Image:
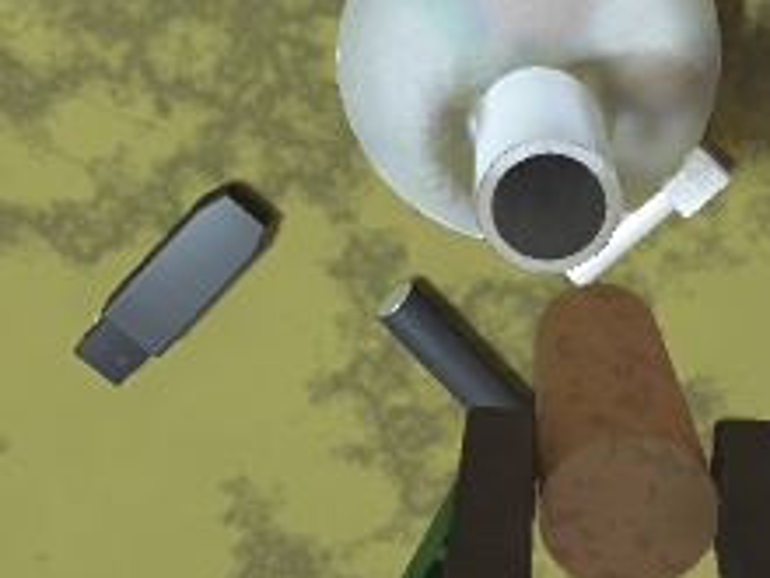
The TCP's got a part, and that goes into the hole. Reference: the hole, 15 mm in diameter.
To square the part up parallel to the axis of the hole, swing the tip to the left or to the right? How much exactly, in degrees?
0°
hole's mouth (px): (548, 207)
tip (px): (596, 339)
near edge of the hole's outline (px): (539, 153)
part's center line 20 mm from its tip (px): (615, 444)
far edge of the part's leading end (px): (605, 393)
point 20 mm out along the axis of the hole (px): (557, 274)
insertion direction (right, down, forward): [0.00, -0.29, 0.96]
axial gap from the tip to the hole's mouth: 34.3 mm
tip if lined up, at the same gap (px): (565, 333)
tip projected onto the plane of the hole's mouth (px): (573, 212)
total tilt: 0°
